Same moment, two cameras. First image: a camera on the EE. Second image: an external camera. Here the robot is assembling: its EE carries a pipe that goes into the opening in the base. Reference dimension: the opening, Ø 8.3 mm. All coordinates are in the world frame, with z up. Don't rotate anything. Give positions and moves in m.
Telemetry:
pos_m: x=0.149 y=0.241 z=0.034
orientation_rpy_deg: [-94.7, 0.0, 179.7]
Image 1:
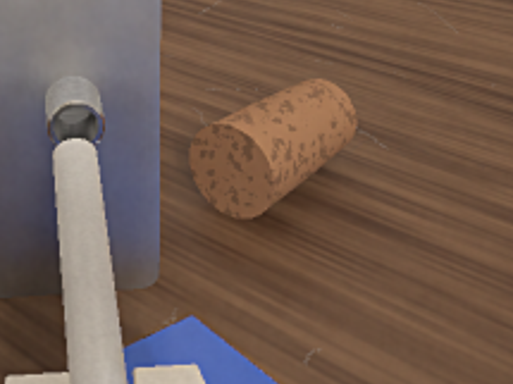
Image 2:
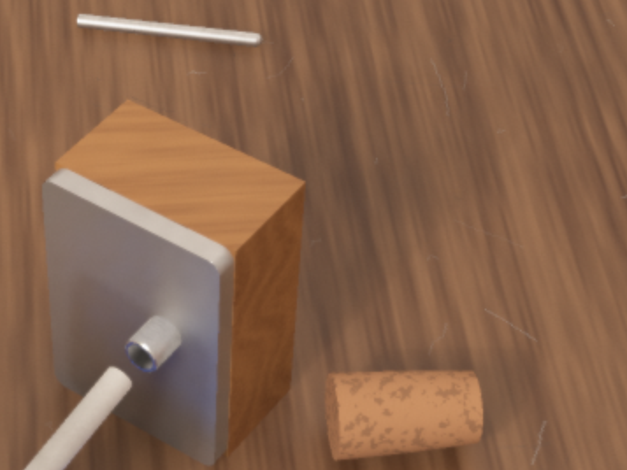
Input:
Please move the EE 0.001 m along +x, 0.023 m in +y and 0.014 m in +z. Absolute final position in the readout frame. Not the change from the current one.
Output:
x=0.150 y=0.264 z=0.048
